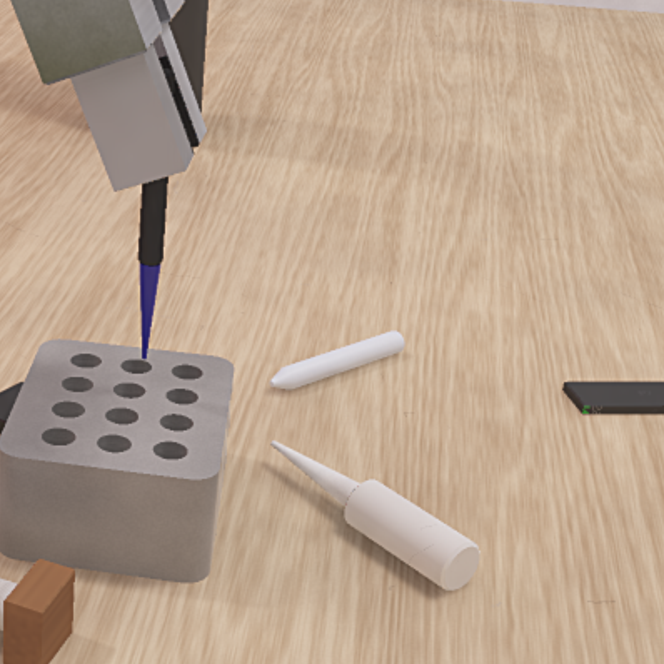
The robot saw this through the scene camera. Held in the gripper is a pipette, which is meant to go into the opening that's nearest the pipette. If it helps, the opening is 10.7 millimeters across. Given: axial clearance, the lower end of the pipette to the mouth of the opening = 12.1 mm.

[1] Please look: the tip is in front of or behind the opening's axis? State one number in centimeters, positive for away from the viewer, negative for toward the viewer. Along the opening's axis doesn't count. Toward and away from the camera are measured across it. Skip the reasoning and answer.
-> 0.0

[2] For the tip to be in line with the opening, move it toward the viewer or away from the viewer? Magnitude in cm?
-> 0.0 cm

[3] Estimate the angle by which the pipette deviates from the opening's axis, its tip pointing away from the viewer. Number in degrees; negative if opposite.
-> 0

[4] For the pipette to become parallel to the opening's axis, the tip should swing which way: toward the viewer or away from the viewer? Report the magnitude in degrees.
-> 0°

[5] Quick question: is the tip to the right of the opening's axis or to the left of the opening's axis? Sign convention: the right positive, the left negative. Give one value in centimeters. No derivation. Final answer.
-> 0.4

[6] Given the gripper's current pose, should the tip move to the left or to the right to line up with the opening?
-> Left

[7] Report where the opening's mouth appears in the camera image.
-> x=129, y=390

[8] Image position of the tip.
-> x=144, y=358

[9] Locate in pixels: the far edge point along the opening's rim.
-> x=129, y=382

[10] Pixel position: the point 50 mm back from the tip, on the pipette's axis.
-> x=153, y=215

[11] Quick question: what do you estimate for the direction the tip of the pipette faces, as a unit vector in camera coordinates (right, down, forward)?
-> [-0.02, 0.91, 0.40]

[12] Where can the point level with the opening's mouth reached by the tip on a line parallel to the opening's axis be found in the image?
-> x=142, y=391

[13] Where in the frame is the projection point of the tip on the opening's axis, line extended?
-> x=131, y=357
